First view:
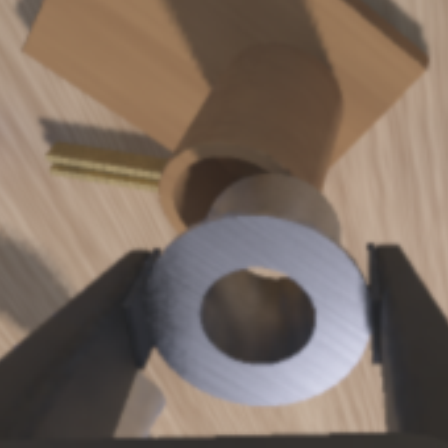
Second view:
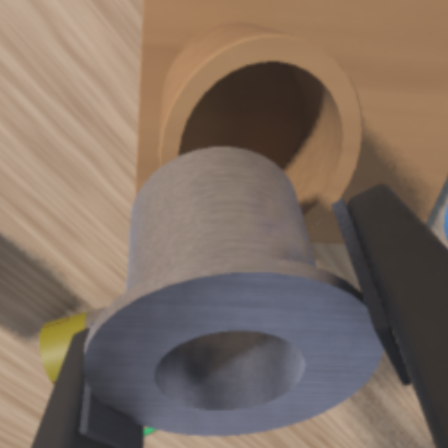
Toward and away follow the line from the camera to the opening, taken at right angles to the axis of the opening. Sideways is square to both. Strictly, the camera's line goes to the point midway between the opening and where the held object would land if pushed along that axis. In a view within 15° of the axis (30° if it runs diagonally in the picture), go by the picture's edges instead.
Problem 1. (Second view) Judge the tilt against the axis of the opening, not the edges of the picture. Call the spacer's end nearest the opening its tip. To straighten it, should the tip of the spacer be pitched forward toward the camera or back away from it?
The tip should be pitched back away from the camera.
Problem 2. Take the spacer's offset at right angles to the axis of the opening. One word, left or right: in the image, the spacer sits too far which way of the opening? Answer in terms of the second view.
left
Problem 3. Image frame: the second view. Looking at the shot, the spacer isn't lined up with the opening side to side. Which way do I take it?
Right
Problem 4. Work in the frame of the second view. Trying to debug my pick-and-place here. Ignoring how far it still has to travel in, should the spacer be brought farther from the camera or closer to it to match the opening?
Closer
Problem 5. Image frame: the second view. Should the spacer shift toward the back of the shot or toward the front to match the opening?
Toward the front
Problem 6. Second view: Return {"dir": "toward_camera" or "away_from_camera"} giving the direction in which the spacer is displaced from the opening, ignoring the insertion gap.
{"dir": "away_from_camera"}
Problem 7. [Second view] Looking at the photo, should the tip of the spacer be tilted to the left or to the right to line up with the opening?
To the left.
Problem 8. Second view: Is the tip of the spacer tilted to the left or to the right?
The tip is tilted to the right.
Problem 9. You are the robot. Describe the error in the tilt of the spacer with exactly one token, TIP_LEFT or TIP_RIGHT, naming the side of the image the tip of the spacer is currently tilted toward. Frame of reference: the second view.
TIP_RIGHT
